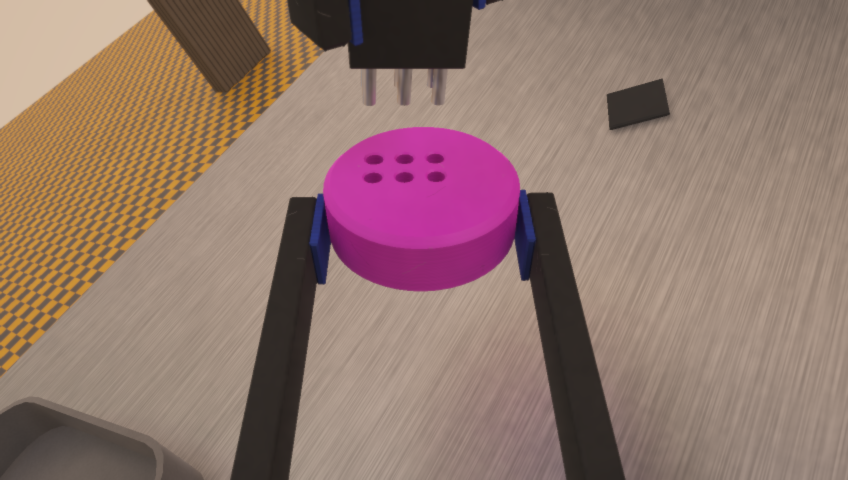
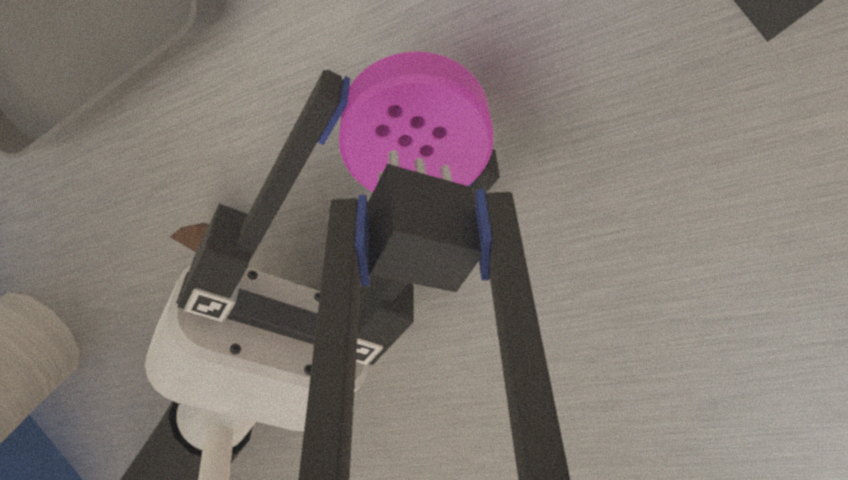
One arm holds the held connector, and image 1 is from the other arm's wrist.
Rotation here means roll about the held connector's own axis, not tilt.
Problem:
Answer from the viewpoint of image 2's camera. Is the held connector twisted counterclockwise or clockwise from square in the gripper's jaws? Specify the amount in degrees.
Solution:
clockwise, 26°
